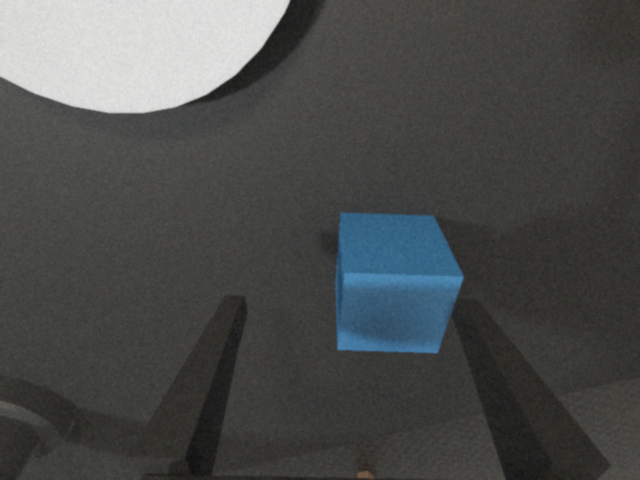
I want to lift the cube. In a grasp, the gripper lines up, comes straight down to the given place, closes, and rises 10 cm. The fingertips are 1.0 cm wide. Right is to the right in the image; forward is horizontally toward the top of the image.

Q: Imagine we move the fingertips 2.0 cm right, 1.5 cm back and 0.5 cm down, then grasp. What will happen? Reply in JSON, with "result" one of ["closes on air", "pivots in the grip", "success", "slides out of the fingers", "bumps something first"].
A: {"result": "closes on air"}

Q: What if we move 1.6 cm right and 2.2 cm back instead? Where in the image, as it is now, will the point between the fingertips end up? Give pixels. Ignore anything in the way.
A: (386, 343)
